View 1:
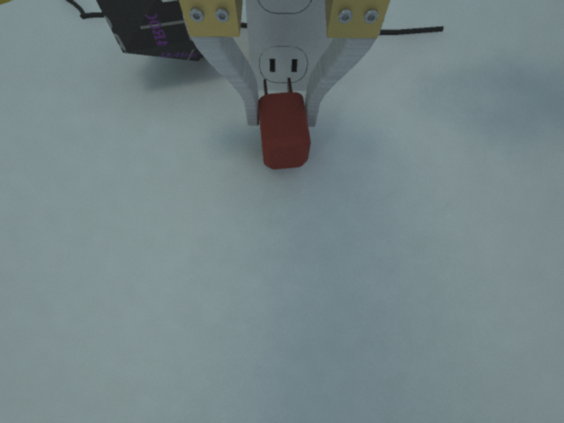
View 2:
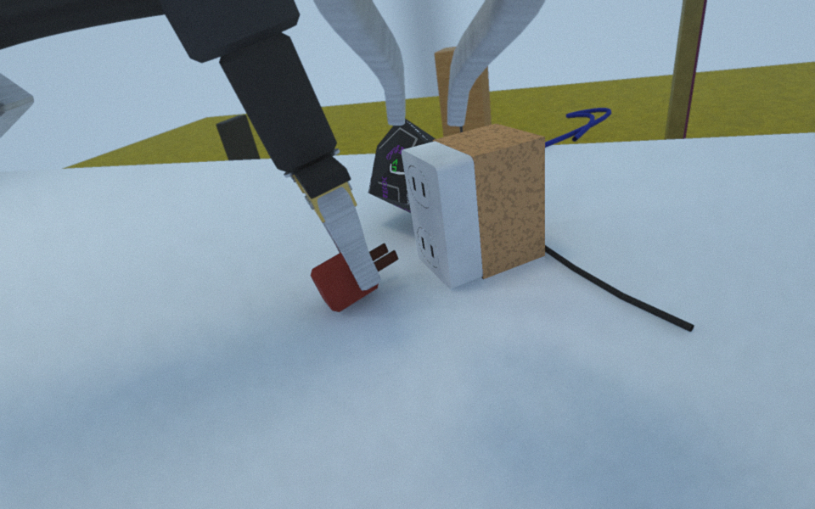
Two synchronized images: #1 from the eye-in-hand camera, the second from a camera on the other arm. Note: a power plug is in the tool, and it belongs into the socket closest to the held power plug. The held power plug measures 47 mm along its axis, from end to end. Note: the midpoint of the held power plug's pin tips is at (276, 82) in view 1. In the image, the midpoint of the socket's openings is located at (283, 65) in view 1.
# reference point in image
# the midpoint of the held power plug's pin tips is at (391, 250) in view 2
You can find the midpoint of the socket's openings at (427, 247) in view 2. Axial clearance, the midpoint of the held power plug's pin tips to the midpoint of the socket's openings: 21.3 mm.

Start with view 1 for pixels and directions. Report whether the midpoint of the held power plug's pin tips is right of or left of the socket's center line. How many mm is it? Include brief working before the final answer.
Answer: Leading end at (276, 82), socket at (283, 65)
Gap along the axis ≈ 21.3 mm
Pushed straight in, it lands at (277, 59)
Its miss has a component of 6.0 px left
Scale that way ≈ 1.74 px/mm
Offset = 6.0 / 1.74 = 3.4 mm
=> 3.4 mm left
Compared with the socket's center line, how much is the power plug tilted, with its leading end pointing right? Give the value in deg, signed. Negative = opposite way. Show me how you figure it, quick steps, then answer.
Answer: Leading end at (276, 82)
30 mm back along its center line: (282, 128)
If it were straight, that would be at (275, 121)
The difference has a component of 7.6 px right
At about 2.06 px/mm, that's 7.6 / 2.06 = 3.7 mm
Its tail end leans asin(3.7 / 30) = 7° that way, so its leading end points left
=> -7
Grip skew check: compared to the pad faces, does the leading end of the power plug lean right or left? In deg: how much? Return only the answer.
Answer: 7° left
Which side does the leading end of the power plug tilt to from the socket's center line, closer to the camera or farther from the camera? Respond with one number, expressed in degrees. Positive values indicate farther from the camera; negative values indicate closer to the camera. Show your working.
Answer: Leading end at (276, 82)
30 mm back along its center line: (282, 128)
If it were straight, that would be at (275, 121)
The difference has a component of 8.1 px farther from the camera
At about 1.6 px/mm, that's 8.1 / 1.6 = 5.1 mm
Its tail end leans asin(5.1 / 30) = 10° that way, so its leading end points closer to the camera
=> -10
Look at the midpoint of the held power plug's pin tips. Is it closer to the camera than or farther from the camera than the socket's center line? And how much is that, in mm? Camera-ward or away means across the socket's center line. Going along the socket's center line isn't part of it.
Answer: 3.6 mm closer
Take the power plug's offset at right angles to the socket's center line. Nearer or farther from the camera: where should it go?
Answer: farther
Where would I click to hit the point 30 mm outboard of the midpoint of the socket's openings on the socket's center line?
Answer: (282, 99)
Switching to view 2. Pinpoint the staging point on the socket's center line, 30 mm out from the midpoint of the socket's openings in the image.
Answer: (381, 263)
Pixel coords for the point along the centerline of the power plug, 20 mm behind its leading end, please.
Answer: (362, 268)
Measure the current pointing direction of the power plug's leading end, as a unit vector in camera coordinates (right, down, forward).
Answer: [0.81, -0.50, 0.31]
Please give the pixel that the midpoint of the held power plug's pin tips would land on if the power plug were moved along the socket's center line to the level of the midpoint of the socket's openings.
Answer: (424, 239)
